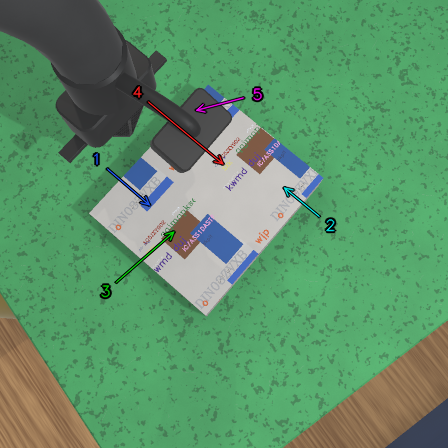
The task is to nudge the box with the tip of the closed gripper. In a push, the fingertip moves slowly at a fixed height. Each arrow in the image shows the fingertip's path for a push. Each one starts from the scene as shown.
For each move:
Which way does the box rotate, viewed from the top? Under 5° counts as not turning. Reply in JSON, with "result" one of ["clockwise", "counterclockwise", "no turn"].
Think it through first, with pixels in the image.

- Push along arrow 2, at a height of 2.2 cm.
Center of mass: (207, 199)
Path: (319, 216) to (284, 187)
Looking along the push, its line passes 5.7 cm right of the center of mass.
Pushing on the right turns it counterclockwise.
Answer: {"result": "counterclockwise"}

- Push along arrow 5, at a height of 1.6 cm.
Center of mass: (207, 199)
Path: (243, 97) to (196, 110)
Looking along the push, its line passes 9.3 cm right of the center of mass.
Pushing on the right turns it counterclockwise.
Answer: {"result": "counterclockwise"}

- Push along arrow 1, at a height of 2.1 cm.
Center of mass: (207, 199)
Path: (107, 168) to (149, 204)
Looking along the push, its line passes 4.2 cm right of the center of mass.
Pushing on the right turns it counterclockwise.
Answer: {"result": "counterclockwise"}
